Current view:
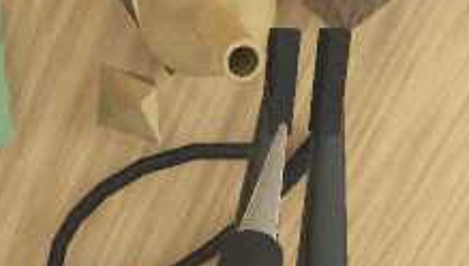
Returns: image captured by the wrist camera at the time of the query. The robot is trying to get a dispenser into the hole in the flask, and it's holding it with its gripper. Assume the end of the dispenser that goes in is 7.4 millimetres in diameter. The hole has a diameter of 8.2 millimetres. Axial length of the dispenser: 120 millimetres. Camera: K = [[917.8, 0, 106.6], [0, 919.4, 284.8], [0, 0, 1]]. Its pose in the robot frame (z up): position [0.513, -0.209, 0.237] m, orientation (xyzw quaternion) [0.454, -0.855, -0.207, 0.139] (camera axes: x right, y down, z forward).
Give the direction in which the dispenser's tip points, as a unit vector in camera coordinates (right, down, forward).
[0.26, -0.63, 0.73]

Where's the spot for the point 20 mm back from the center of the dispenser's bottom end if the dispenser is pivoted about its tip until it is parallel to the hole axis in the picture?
(306, 161)

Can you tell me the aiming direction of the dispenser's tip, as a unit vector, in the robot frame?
[0.00, -0.37, -0.93]

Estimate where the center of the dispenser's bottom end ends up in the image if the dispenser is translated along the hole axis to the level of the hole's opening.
(236, 54)

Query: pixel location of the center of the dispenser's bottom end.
(283, 126)

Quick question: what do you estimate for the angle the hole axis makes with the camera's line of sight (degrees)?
19

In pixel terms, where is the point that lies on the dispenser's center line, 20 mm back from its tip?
(270, 179)

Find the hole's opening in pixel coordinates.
(243, 61)

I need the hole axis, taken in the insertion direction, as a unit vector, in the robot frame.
[0.00, 0.00, -1.00]

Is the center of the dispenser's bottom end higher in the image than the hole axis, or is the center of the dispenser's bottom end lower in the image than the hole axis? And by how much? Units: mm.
1.7 mm higher

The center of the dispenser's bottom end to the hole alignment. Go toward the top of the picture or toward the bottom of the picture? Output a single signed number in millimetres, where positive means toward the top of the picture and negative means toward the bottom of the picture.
-1.7

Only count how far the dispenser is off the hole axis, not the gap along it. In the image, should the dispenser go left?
No

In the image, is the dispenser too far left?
Yes

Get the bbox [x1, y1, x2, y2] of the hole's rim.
[227, 45, 258, 77]

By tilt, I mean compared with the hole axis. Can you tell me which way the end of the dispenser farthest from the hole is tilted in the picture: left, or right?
Left

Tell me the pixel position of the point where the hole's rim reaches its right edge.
(258, 61)

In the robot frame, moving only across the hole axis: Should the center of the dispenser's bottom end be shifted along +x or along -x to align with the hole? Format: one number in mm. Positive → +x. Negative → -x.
-2.5

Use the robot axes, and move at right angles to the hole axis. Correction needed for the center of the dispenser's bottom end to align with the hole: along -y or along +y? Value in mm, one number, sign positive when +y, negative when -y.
-0.7

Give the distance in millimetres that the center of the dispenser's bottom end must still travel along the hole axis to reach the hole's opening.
56.4 mm

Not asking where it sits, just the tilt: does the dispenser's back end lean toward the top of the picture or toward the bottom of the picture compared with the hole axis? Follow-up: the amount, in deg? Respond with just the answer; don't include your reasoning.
12° down
